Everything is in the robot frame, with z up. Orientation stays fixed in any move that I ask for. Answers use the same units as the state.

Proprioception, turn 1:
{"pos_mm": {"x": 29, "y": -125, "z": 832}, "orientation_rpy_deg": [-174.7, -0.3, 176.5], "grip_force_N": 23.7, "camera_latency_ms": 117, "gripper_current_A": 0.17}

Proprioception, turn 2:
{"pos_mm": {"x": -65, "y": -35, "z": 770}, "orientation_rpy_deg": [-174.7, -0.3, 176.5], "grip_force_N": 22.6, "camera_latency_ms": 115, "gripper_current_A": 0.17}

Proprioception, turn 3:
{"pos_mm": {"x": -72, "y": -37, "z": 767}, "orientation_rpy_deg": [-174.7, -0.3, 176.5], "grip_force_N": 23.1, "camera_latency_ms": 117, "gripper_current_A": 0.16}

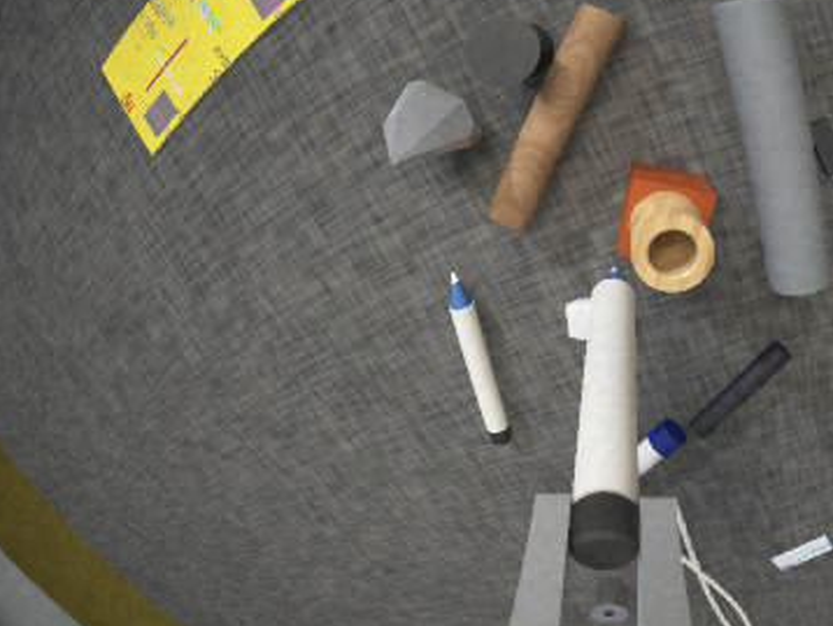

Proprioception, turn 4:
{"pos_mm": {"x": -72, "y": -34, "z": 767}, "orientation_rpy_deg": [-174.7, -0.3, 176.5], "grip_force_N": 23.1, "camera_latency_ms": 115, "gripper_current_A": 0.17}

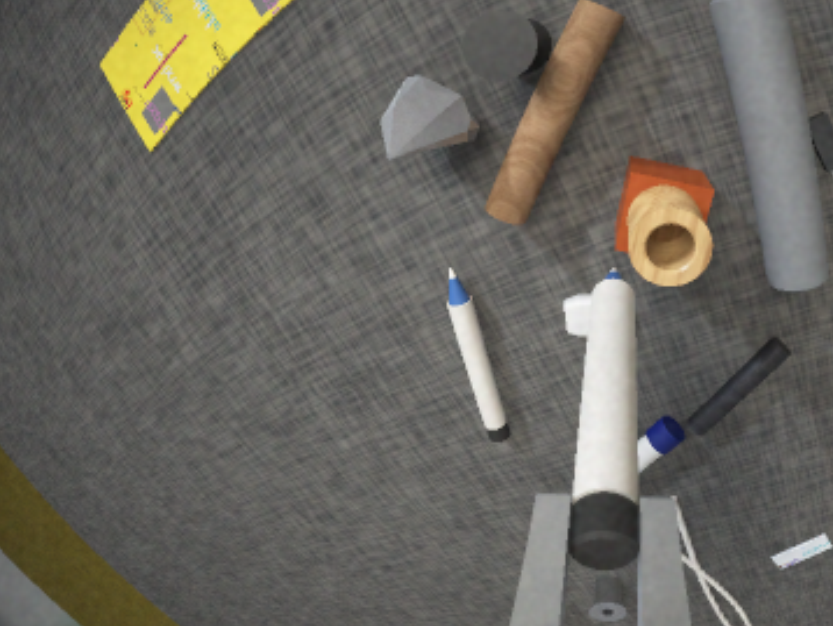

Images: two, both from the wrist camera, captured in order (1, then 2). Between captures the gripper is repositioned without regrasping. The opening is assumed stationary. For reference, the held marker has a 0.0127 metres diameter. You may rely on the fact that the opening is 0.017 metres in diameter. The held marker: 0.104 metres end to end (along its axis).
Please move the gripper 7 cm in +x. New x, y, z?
{"x": -2, "y": -34, "z": 767}
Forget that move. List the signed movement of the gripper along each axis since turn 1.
{"x": -101, "y": 91, "z": -65}
